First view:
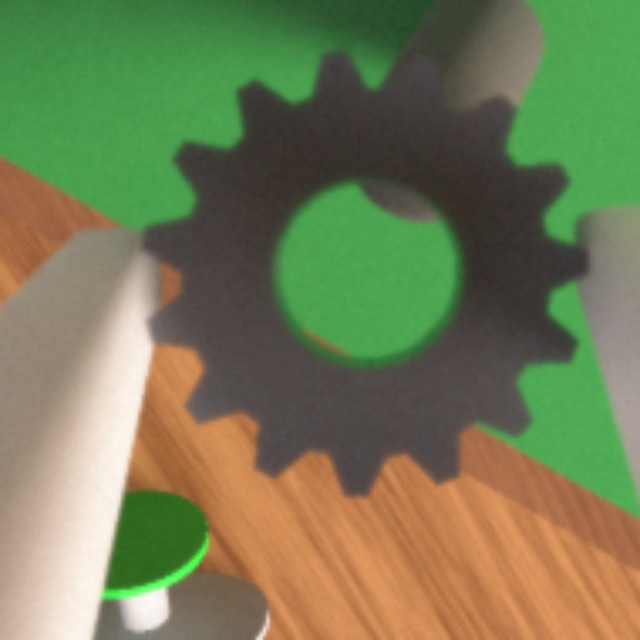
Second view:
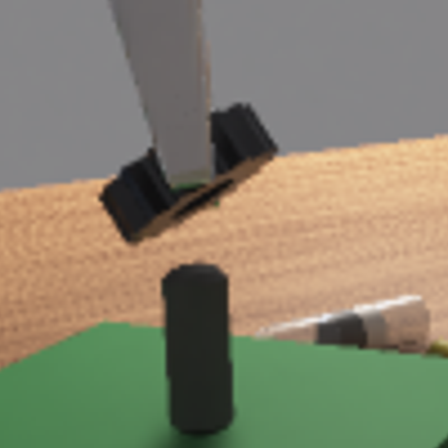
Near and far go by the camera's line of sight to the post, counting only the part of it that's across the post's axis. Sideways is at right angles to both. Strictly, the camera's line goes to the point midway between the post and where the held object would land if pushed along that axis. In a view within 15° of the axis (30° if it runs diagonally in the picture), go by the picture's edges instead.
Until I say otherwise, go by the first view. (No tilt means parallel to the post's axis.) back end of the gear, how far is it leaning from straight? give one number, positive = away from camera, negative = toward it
-34.0°
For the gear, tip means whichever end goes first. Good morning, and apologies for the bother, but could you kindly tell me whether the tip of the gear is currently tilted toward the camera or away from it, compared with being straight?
Away
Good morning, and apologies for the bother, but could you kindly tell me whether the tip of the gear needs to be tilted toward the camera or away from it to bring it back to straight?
Toward
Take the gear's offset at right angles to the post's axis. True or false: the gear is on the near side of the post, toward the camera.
False
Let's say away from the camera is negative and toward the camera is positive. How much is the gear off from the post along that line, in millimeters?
-2 mm
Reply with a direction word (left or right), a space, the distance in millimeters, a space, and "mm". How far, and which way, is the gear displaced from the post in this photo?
right 1 mm
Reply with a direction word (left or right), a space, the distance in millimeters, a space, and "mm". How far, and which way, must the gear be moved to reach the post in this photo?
left 1 mm
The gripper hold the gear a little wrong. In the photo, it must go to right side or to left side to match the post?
Left side
